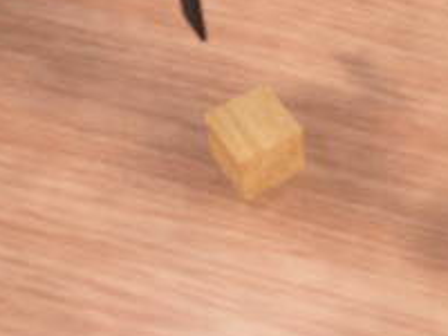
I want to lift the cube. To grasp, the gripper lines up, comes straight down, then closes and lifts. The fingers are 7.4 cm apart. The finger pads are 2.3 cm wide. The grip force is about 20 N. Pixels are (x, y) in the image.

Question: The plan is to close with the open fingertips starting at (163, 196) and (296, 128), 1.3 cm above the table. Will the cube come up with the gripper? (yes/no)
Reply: yes
